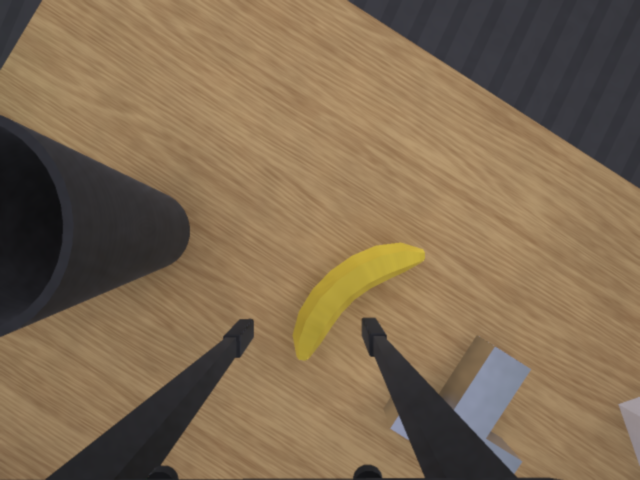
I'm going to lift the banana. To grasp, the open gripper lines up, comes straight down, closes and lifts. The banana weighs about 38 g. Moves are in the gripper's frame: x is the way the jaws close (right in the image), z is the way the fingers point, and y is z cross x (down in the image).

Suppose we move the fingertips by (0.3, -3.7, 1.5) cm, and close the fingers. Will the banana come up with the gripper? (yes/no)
no

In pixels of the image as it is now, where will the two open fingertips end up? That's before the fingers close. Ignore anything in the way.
(263, 266) and (362, 265)

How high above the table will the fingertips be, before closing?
1.4 cm
